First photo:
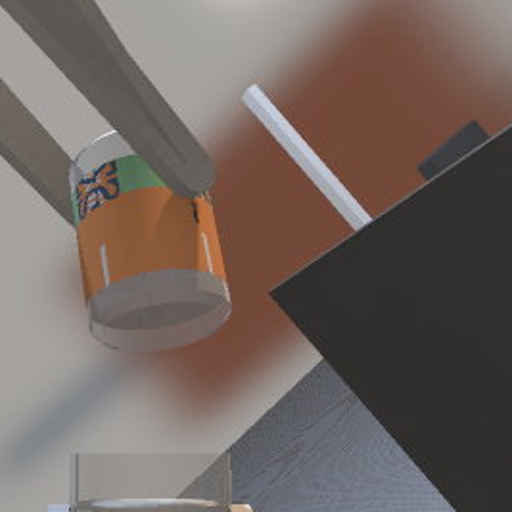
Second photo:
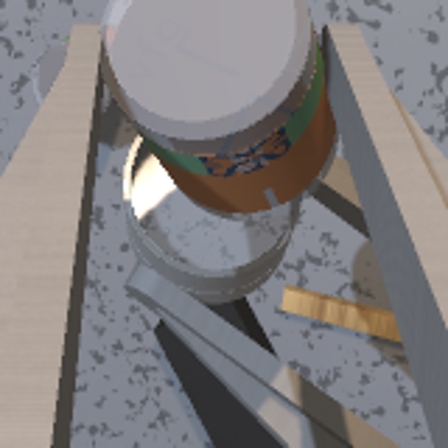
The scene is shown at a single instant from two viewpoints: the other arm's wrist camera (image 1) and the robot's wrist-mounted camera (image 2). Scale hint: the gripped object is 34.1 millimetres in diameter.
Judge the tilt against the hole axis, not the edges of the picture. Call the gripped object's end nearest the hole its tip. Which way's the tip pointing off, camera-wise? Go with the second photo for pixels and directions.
Away from the camera.
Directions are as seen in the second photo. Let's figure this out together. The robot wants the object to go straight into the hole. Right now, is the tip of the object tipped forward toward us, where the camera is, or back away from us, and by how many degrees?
Back away from us, 3 degrees.
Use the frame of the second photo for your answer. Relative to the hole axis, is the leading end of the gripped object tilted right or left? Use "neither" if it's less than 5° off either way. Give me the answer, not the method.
right
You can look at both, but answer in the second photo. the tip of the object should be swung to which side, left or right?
left
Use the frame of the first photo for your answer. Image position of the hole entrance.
[149, 453]
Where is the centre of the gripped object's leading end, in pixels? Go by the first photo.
[161, 328]
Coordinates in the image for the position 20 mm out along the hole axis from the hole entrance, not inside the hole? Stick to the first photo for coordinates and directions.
[148, 370]
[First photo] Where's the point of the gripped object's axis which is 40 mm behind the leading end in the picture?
[137, 184]
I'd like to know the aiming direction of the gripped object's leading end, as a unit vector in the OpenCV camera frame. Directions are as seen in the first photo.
[0.13, 0.94, -0.33]
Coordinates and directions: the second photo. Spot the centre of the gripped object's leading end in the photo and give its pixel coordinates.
[250, 131]
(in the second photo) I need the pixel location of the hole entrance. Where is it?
[212, 182]
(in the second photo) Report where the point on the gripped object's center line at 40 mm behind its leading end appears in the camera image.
[207, 44]
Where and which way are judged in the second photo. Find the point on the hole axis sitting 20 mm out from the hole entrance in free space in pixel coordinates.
[217, 148]
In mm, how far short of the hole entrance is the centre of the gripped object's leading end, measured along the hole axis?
29.4 mm
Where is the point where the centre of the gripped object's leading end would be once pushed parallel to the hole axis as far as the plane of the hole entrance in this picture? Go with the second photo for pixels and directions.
[240, 182]
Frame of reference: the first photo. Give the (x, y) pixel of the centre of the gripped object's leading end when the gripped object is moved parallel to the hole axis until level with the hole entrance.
[162, 453]
